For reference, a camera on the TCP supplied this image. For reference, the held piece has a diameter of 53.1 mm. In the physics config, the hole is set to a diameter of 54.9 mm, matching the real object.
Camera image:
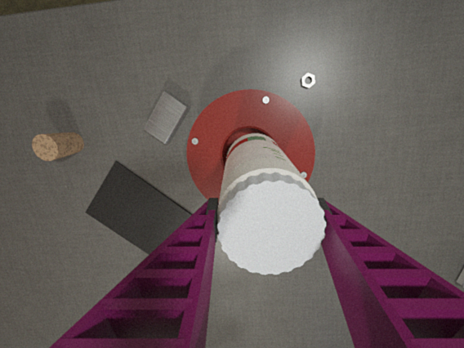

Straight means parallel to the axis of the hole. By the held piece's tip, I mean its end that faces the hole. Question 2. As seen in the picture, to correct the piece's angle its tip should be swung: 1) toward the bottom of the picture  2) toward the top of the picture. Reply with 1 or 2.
1
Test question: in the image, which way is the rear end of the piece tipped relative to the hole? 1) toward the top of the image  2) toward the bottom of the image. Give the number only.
2
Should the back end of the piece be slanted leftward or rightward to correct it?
It should be slanted leftward.
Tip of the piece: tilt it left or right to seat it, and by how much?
Right by 5°
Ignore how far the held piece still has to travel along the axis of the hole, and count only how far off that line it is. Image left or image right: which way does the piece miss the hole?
Image right
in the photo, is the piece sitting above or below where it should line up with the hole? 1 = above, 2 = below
2
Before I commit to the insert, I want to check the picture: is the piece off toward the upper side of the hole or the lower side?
It's off toward the lower side in the picture.
